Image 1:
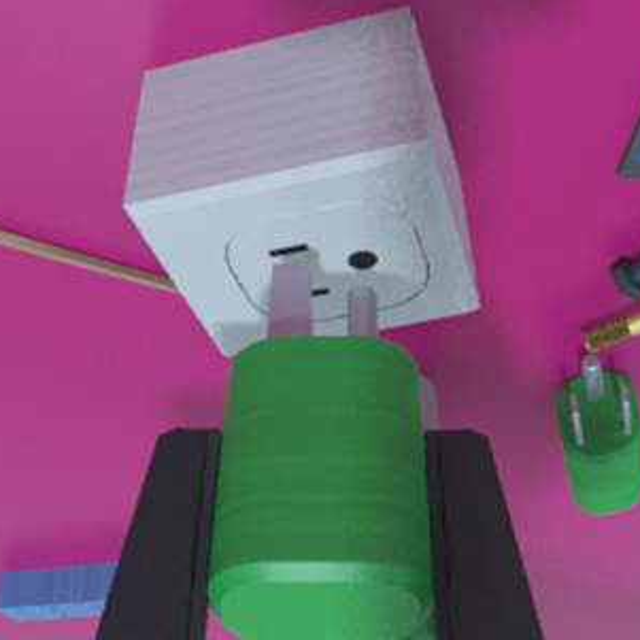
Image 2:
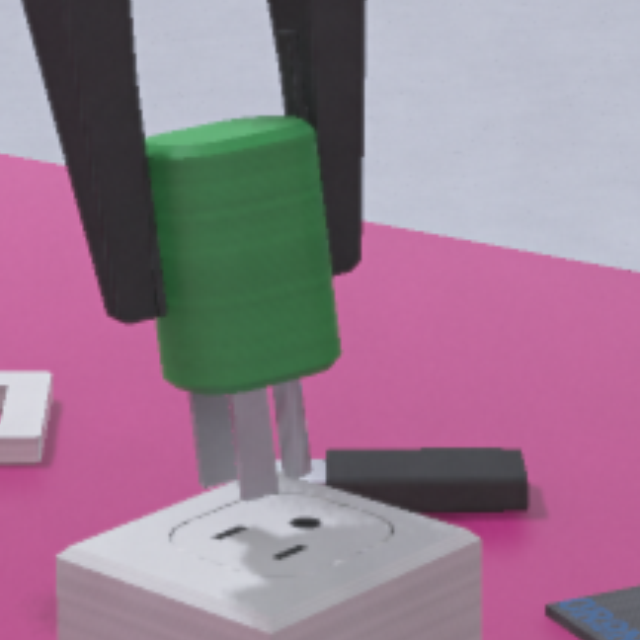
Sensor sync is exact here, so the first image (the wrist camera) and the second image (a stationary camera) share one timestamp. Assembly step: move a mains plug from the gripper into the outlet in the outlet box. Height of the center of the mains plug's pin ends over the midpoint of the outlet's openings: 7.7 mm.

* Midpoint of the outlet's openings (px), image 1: (329, 267)
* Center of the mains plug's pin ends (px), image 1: (325, 293)
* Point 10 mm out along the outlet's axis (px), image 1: (330, 315)
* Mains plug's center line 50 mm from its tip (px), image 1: (321, 567)
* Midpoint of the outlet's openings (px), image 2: (281, 533)
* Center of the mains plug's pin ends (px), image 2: (266, 483)
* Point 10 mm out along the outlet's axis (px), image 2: (280, 473)
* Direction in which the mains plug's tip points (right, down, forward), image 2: [0.13, 0.99, 0.11]
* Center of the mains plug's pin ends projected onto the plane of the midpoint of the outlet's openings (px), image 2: (267, 528)
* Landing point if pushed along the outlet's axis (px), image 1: (324, 256)
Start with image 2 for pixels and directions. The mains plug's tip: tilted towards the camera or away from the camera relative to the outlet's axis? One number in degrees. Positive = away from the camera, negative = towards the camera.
-6
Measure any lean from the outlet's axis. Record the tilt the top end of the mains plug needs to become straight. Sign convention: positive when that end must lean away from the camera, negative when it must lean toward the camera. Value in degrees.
-6°
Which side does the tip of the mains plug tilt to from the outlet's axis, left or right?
Right
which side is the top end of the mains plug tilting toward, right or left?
left
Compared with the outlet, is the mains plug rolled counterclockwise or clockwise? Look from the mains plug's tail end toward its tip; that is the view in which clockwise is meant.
Clockwise
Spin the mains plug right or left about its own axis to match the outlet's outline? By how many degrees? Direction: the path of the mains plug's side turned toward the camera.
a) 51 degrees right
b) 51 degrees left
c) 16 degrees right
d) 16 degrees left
c
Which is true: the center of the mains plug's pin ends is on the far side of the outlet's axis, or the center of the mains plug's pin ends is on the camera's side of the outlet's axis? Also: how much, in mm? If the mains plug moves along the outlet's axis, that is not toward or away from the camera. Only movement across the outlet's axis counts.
Far side, 2 mm
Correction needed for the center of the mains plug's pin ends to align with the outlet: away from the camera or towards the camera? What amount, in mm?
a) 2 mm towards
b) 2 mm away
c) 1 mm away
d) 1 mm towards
a
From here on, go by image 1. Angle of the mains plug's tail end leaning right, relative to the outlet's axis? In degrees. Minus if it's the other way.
-2
